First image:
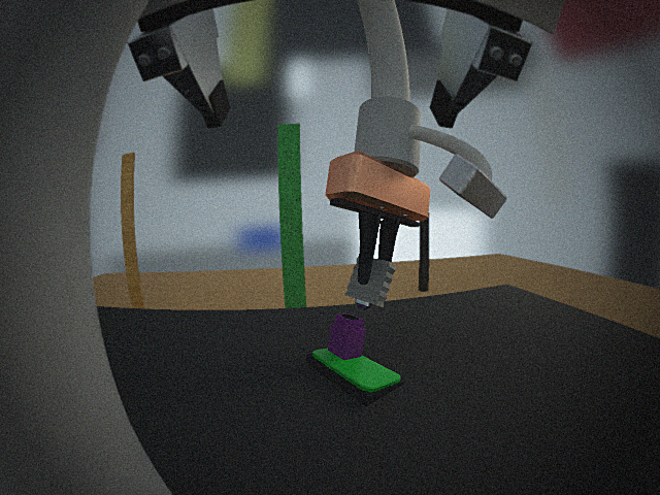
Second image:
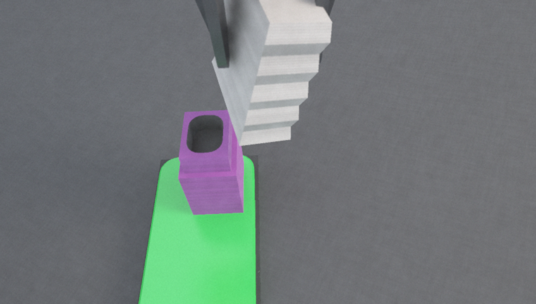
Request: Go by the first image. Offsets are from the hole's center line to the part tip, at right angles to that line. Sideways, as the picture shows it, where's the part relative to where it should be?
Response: Too far right

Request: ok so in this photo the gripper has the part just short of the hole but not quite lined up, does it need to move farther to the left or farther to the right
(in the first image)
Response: farther to the left

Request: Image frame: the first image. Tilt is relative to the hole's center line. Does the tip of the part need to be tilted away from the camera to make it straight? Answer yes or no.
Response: yes

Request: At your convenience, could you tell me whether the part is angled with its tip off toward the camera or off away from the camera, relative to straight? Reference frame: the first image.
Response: Toward

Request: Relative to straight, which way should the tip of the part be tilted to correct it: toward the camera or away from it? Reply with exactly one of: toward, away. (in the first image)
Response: away

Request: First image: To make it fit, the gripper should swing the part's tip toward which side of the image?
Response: Right

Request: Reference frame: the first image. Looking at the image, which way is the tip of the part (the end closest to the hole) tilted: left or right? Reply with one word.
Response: left

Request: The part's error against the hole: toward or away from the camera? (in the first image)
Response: Away

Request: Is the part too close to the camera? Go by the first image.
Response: No.

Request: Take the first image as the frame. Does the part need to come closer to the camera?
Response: Yes.
